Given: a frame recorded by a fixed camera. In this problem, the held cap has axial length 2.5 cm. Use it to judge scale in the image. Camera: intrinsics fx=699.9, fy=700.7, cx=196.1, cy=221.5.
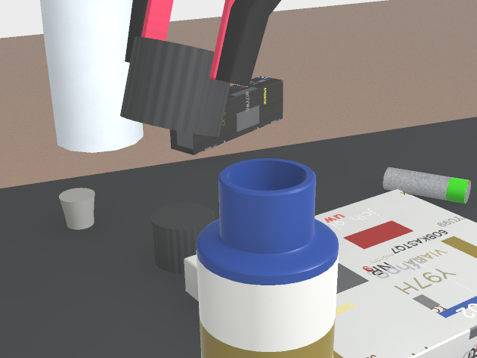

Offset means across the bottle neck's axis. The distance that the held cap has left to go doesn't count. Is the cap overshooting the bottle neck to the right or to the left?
left
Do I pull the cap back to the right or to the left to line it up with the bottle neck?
right
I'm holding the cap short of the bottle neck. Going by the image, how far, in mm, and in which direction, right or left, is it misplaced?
29.6 mm, left
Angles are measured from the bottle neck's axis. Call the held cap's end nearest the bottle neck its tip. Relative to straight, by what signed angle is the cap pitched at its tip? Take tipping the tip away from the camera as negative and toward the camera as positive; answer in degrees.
+15°
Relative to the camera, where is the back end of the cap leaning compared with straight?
Away from the camera
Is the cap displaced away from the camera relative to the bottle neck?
Yes
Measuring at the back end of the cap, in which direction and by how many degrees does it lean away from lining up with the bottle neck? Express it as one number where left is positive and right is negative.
-14°
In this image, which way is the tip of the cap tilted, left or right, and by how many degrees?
Left, 14 degrees
